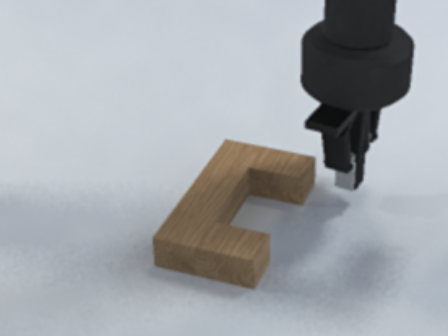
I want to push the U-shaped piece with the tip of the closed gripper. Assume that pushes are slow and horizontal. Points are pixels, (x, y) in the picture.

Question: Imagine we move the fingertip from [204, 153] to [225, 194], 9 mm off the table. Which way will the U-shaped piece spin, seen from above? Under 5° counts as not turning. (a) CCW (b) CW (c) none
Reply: b
